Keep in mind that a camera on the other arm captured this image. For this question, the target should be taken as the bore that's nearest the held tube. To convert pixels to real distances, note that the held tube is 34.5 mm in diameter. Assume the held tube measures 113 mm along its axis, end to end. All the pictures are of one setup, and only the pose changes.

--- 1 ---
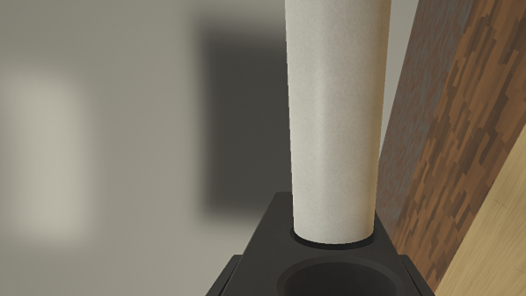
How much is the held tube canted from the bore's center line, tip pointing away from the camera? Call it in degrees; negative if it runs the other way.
0
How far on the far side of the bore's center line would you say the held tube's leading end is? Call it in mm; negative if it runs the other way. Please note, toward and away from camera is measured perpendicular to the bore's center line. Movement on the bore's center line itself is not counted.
0.1
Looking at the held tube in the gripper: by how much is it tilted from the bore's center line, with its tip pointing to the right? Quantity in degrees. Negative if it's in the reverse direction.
0
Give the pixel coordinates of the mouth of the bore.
(334, 231)
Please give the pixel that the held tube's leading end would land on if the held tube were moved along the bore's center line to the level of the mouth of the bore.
(333, 231)

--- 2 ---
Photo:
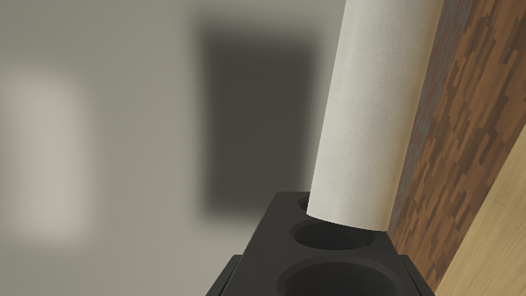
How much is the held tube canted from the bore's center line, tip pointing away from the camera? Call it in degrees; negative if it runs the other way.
-14
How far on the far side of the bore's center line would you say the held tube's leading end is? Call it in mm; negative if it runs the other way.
-3.1
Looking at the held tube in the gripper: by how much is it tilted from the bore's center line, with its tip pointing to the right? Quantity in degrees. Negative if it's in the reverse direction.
-10
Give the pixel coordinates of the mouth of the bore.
(334, 231)
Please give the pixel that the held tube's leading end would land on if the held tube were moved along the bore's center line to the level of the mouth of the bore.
(346, 234)

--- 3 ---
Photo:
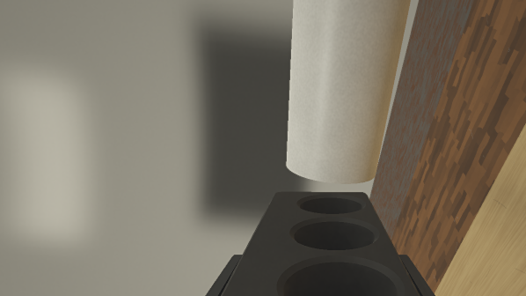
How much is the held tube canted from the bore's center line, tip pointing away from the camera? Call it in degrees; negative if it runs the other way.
6
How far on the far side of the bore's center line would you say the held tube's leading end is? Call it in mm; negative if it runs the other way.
-4.8
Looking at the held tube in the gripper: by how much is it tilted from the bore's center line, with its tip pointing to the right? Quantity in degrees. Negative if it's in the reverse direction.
-6
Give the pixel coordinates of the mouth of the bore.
(334, 231)
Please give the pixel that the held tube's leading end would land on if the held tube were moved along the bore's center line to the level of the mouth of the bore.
(330, 235)

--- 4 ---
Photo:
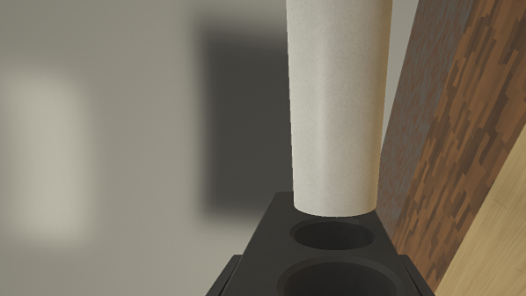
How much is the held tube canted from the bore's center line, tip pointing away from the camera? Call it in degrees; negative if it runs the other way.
0
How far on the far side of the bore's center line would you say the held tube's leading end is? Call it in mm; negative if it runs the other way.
0.0
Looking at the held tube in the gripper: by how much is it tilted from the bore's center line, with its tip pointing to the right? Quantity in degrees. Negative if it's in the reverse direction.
0
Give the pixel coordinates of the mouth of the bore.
(334, 231)
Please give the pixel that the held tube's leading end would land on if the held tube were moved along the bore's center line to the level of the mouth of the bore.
(334, 231)

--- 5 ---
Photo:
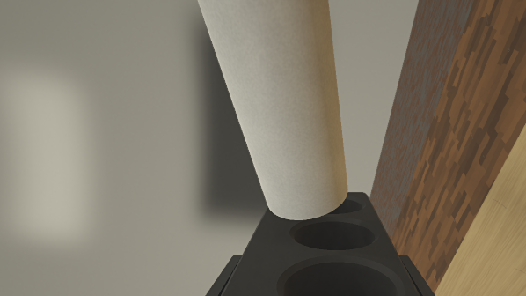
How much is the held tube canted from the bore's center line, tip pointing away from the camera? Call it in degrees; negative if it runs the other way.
20
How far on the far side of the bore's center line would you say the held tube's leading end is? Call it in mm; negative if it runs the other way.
1.6
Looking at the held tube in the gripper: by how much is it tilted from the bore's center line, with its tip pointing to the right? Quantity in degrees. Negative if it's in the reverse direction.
9
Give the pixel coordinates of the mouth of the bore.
(334, 231)
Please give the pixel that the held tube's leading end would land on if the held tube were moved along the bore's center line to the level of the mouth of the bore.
(307, 230)

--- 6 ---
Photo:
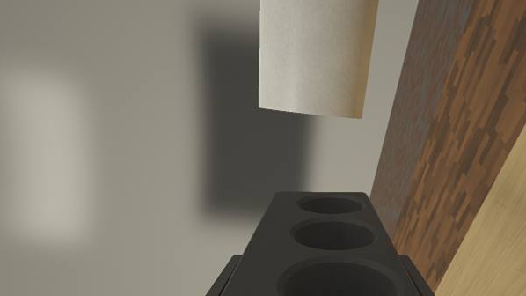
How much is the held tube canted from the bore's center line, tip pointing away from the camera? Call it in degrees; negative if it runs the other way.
0
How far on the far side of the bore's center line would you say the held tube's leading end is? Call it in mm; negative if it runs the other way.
-12.0
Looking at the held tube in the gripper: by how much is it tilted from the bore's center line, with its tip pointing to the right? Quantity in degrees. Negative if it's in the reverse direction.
-6
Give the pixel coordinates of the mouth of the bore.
(334, 231)
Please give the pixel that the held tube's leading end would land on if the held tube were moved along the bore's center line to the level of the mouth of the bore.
(312, 242)

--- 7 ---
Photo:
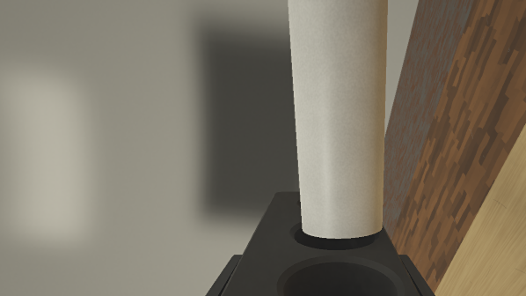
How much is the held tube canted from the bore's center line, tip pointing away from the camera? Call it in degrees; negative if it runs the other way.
-6
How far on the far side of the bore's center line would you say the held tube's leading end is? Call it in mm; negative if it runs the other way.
-0.5
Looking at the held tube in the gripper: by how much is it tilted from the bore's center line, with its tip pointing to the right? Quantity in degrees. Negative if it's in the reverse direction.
3
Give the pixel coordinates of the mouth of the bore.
(334, 231)
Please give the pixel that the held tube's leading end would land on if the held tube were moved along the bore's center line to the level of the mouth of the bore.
(341, 231)
